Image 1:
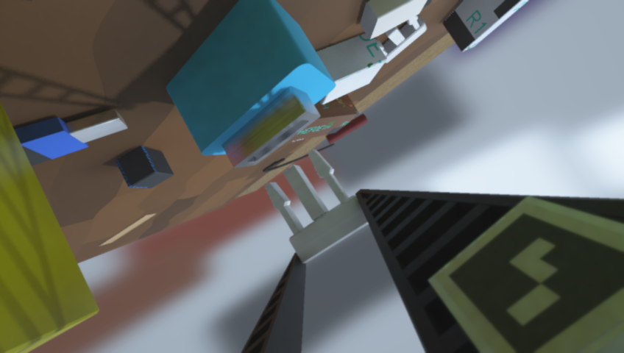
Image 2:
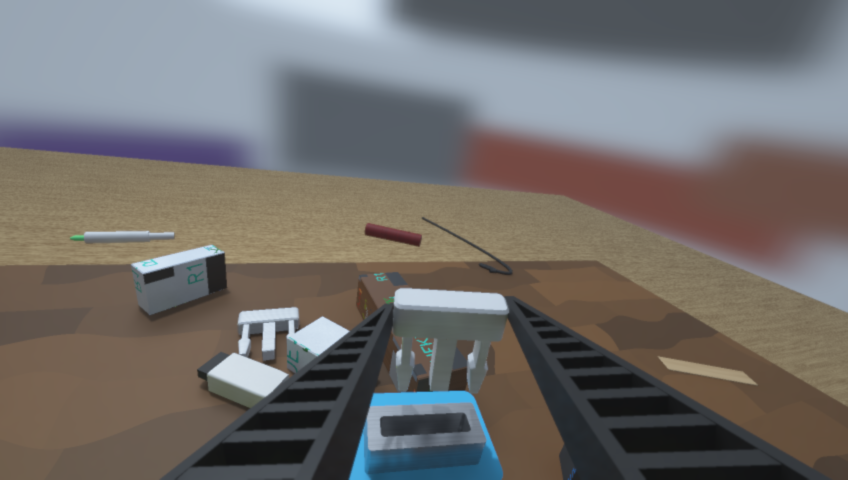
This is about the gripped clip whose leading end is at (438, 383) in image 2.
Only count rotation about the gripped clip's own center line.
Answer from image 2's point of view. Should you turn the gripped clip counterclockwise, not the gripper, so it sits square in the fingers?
no
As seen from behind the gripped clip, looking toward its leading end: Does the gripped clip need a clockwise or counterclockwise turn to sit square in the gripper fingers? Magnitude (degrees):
3° clockwise
